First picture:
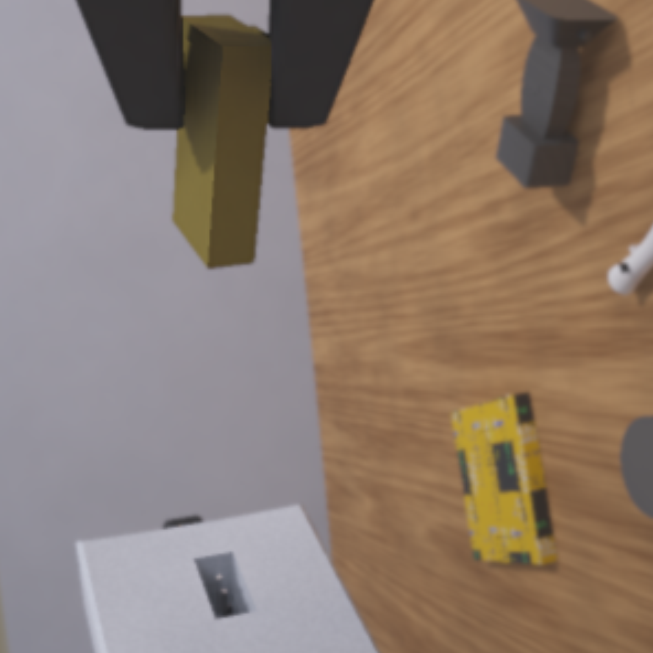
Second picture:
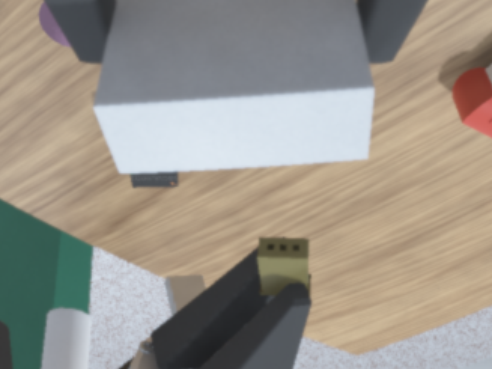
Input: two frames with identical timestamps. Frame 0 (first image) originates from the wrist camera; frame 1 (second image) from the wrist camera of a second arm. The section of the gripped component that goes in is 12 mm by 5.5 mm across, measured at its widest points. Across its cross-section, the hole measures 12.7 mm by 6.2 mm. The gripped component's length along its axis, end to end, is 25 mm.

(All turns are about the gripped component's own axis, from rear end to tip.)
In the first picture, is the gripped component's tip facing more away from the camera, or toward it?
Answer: Away

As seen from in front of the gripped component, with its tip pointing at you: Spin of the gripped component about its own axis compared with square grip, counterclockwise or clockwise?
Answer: Clockwise

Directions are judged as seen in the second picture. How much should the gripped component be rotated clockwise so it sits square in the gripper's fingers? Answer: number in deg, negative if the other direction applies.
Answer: -21.2

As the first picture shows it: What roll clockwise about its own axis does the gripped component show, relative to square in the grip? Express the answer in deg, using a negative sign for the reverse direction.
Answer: -21.2

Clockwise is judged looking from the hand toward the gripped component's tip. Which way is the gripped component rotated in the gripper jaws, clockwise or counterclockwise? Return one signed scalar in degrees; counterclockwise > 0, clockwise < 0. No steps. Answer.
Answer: 21.2
